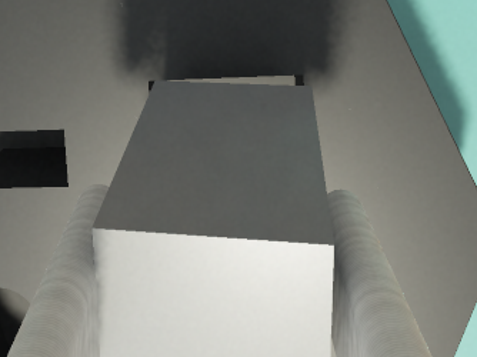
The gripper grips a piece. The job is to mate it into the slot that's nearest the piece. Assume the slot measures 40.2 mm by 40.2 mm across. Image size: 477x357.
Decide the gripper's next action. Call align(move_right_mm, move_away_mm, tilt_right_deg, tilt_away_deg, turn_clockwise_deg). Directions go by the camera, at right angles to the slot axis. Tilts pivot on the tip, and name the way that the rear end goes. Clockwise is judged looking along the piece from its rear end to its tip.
align(-0.7, 5.3, 3, -8, -3)
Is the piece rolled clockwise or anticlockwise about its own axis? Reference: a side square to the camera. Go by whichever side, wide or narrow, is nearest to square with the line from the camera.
Anticlockwise
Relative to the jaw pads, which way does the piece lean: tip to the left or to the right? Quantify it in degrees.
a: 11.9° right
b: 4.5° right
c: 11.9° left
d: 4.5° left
b
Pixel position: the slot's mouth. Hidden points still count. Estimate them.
(229, 153)
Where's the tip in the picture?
(232, 154)
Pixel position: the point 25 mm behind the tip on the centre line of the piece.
(225, 216)
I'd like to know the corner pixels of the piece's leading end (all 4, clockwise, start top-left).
(155, 80), (311, 86), (308, 227), (159, 217)
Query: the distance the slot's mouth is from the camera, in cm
18.1 cm
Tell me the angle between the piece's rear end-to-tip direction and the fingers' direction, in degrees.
8.3°
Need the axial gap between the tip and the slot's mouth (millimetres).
14.3 mm
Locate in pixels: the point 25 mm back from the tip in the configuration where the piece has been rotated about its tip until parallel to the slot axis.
(231, 200)
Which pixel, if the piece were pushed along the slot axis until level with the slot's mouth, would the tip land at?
(232, 134)
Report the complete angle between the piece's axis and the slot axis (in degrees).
8.9°
